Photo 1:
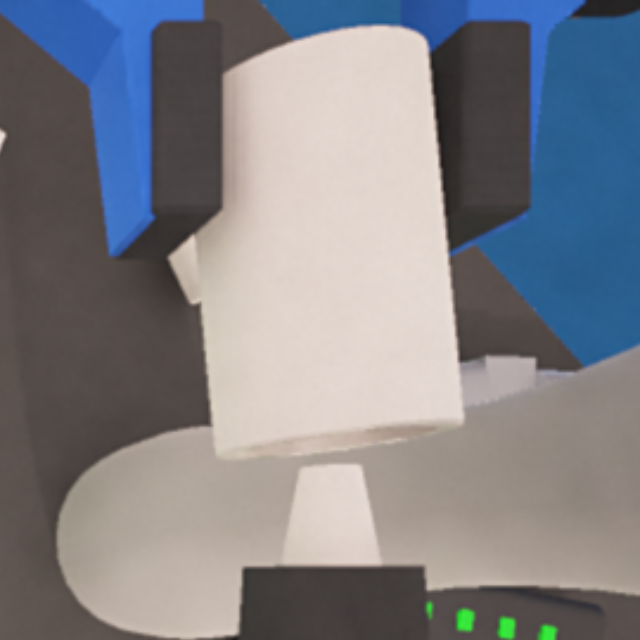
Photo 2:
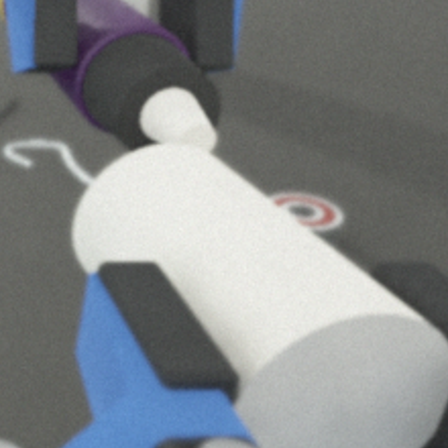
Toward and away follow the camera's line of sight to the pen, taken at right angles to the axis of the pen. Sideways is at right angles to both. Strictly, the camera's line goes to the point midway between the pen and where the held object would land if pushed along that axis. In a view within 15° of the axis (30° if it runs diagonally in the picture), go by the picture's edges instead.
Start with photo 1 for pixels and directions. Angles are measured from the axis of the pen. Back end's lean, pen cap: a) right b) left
b

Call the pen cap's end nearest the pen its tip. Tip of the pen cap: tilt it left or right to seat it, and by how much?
Left by 5°

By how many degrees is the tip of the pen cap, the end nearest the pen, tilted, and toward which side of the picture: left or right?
5° to the right

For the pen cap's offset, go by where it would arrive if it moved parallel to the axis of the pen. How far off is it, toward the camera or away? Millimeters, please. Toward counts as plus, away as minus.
-9.9 mm
